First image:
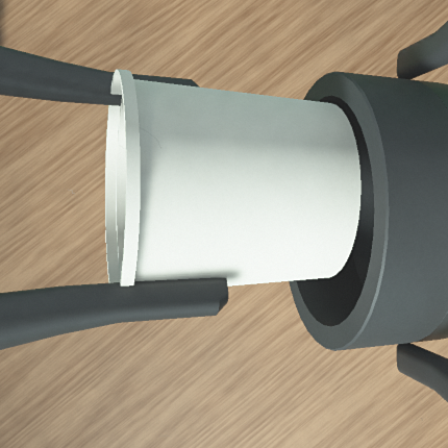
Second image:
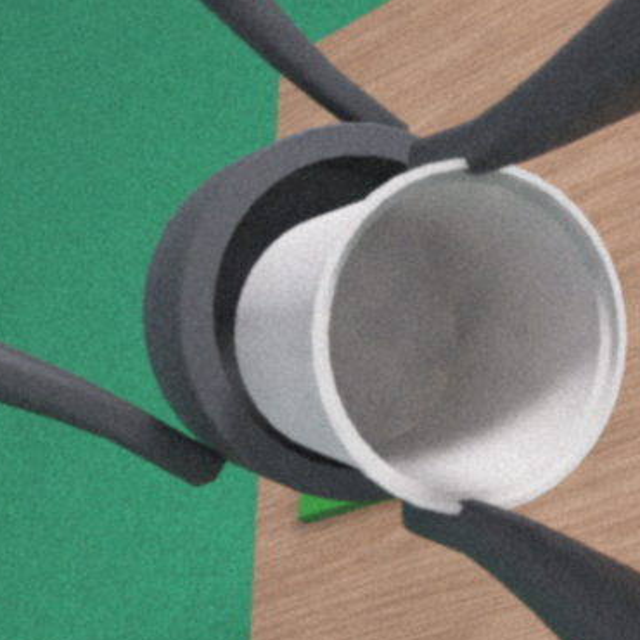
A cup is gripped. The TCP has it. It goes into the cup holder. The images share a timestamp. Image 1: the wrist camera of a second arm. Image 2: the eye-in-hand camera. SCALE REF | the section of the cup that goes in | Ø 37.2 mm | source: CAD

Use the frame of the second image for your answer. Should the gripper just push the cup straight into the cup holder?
Yes. It's lined up and straight, so push it straight in.
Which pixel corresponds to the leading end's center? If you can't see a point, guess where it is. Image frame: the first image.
(324, 190)
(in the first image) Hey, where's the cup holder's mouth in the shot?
(324, 210)
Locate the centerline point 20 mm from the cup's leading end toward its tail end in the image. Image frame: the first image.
(230, 188)
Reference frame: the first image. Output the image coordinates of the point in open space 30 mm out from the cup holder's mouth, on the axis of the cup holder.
(179, 210)
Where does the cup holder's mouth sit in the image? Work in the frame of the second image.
(368, 311)
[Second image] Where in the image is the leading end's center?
(352, 333)
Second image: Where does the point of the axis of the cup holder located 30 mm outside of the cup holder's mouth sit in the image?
(456, 309)
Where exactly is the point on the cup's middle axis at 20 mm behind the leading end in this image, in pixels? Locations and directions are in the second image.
(406, 334)
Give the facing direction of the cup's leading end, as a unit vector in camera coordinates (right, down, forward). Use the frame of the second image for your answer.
[-0.45, 0.02, 0.90]
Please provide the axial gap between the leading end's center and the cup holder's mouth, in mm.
0.2
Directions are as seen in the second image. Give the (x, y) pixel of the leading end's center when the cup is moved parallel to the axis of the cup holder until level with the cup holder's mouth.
(352, 333)
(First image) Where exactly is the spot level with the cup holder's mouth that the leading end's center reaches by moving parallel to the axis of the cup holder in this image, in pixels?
(325, 190)
